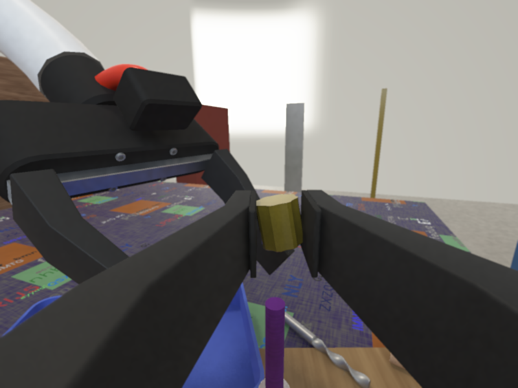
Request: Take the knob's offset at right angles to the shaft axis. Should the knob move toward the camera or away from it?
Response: away
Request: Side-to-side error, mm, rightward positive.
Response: 3 mm
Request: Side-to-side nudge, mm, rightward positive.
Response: -3 mm
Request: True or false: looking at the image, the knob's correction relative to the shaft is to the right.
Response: False
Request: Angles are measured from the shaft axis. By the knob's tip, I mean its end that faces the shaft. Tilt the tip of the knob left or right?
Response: Left
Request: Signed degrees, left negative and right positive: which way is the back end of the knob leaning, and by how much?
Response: -10°
